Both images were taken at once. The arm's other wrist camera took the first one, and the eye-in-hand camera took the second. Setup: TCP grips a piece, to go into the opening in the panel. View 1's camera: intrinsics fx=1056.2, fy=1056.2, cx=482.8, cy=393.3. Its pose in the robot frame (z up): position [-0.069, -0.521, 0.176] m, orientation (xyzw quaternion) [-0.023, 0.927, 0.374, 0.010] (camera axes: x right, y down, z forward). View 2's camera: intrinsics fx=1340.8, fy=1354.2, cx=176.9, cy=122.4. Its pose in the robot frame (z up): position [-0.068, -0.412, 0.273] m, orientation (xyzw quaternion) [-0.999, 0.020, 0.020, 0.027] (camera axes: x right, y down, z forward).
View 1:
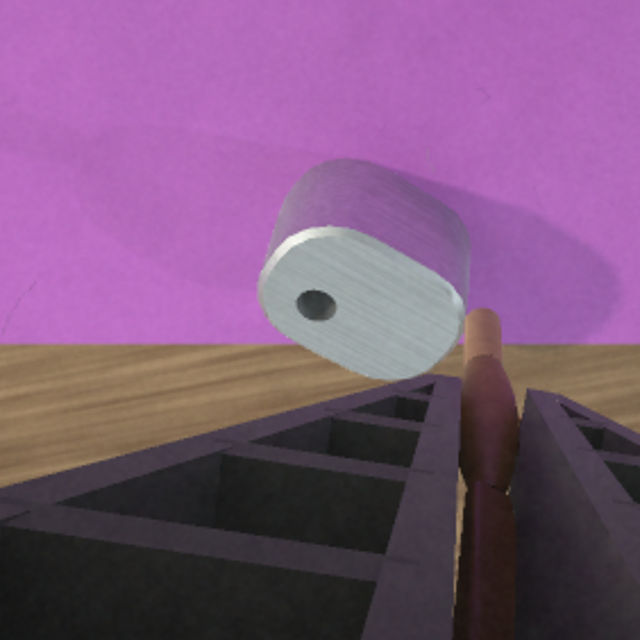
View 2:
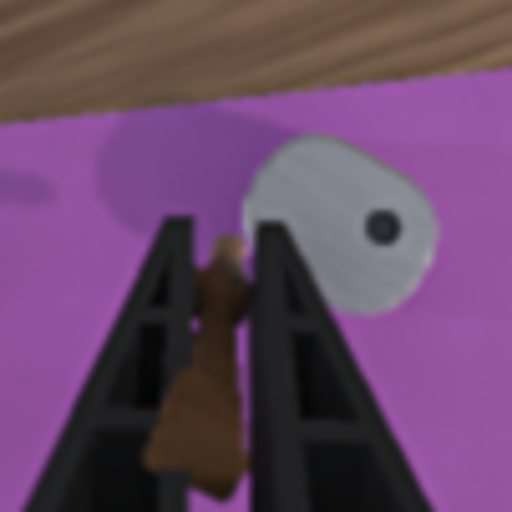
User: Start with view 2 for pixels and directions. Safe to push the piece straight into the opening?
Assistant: No. Tilt the piece's rear end 2 degrees right and 12 degrees up in the image, pivoting on its tip. Move the piece 25 mm right and 3 mm up in the image. Then guide it straight in.
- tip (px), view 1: (482, 320)
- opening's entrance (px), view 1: (316, 305)
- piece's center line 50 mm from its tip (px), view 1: (489, 541)
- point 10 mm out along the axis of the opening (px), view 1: (306, 349)
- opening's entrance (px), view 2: (383, 227)
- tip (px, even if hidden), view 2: (228, 247)
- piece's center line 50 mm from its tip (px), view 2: (213, 348)
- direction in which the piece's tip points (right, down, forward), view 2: [0.08, -0.16, 0.98]
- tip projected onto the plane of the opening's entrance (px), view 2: (228, 246)
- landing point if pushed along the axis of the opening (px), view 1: (483, 303)
